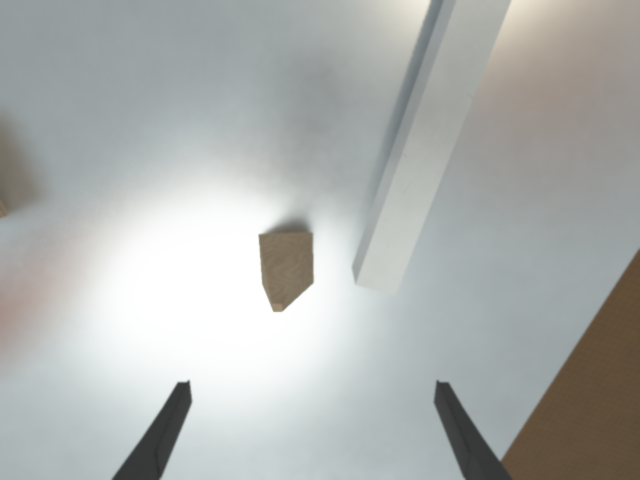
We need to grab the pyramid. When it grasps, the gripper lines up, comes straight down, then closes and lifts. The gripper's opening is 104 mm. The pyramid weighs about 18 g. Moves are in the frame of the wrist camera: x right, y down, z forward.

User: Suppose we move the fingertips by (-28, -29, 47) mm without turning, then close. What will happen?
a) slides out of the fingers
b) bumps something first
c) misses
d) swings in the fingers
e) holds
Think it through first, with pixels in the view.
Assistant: Open fingertips: (168, 303) and (359, 304)
Their height above the table: 42 mm
Way in: clear.
The fingers overlap it by 16 mm from their tips.
Width at the pads: 15 mm
Once gripped, the pads press on it about 15° from head-on.
Weight: about 18 g
Center of mass: (284, 270), 6 mm horizontally from the middle of where it's gripped
The pads can hold that.
Answer: e

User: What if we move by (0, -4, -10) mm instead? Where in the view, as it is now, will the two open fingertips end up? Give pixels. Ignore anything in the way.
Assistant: (183, 390) and (441, 390)

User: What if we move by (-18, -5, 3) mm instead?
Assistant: (152, 376) and (392, 376)
